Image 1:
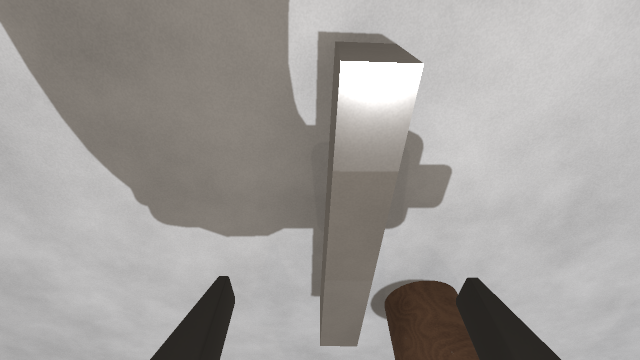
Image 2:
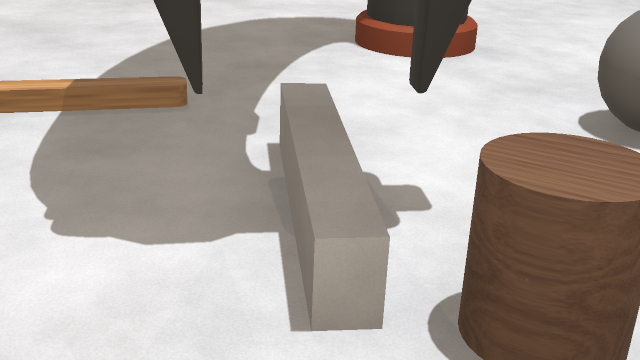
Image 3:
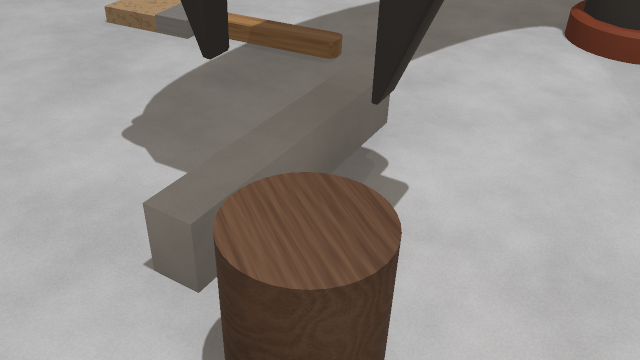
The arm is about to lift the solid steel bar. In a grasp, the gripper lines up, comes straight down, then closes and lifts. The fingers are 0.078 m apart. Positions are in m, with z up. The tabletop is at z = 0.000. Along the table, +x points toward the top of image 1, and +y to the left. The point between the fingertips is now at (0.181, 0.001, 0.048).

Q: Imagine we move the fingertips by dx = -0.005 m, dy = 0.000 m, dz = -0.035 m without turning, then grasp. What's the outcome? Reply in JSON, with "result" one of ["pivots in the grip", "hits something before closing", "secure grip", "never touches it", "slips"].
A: {"result": "secure grip"}

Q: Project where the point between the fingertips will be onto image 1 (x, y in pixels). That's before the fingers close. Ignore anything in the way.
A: (339, 226)

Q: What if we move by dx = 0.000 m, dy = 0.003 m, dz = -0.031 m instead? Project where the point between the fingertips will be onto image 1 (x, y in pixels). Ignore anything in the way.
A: (334, 223)

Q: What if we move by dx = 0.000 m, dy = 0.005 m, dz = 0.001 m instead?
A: (331, 290)

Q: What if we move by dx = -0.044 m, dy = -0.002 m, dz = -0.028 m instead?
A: (342, 291)
